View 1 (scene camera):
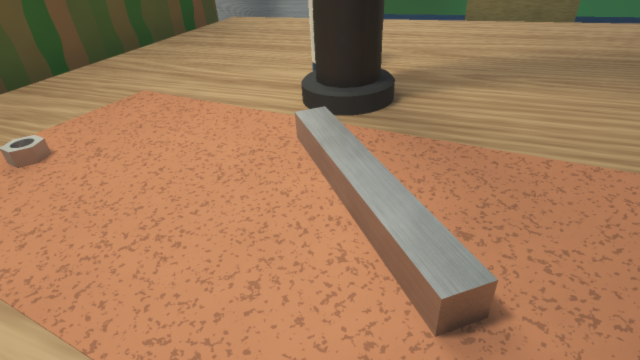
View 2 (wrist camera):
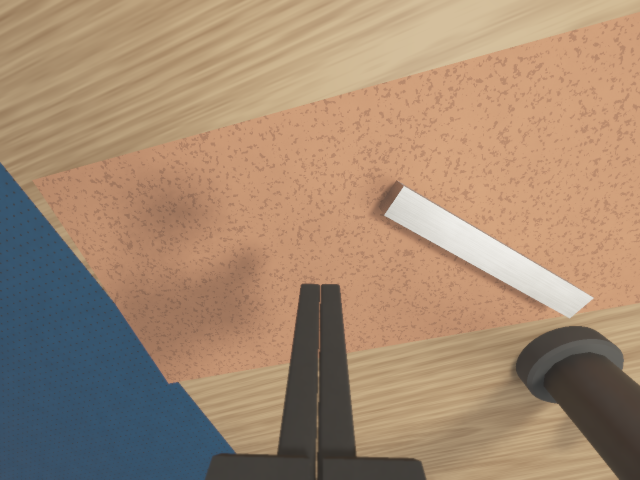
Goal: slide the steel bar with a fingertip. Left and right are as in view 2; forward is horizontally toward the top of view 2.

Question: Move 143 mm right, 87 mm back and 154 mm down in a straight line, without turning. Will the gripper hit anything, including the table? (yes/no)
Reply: yes
